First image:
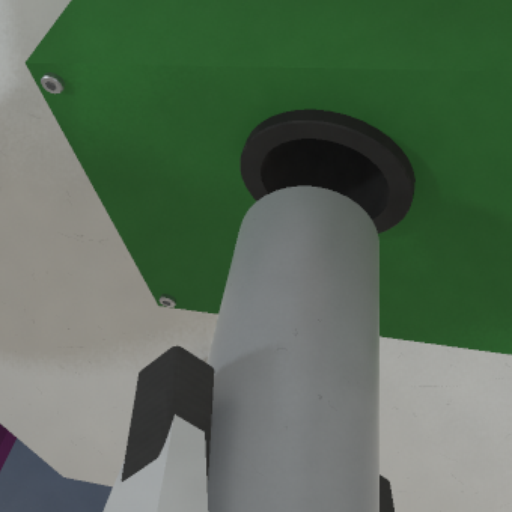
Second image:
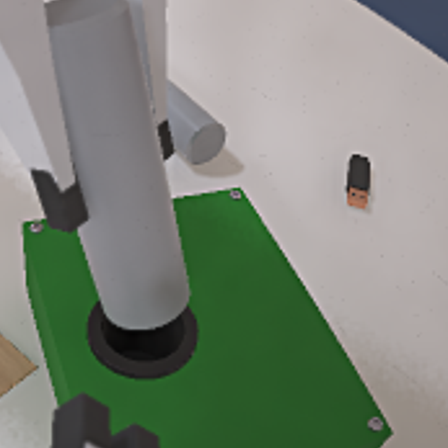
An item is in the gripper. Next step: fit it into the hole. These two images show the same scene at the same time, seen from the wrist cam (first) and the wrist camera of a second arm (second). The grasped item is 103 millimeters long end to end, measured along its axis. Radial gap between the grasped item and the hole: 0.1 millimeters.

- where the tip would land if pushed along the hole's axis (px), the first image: x=324, y=185
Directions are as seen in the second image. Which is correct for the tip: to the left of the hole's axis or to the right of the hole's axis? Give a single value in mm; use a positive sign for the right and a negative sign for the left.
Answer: 0.0
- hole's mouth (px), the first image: x=323, y=185
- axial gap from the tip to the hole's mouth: 15.0 mm
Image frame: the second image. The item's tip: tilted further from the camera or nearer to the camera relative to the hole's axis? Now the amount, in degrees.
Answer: 4 deg nearer
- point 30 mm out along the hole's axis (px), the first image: x=291, y=295
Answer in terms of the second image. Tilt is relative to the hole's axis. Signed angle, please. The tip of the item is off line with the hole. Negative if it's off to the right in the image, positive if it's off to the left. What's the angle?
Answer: -16°
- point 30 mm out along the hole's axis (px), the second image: x=151, y=272
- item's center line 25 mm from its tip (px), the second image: x=132, y=246
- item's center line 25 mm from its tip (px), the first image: x=298, y=322
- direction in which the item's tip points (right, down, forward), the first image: [0.13, -0.54, 0.83]
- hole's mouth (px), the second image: x=143, y=327
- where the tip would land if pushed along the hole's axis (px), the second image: x=143, y=326
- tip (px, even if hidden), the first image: x=309, y=237
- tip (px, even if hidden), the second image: x=147, y=301
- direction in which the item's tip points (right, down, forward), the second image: [0.23, 0.79, 0.57]
